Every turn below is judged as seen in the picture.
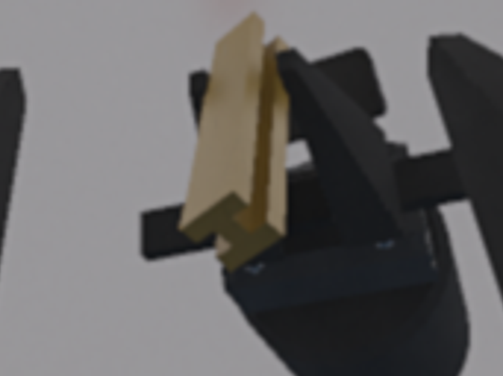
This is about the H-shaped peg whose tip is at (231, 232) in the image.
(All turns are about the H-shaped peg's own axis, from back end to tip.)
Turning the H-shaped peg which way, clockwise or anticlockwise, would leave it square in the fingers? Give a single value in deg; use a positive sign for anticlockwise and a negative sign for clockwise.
-27
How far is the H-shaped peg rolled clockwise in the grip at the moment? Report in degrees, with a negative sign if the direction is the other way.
-27
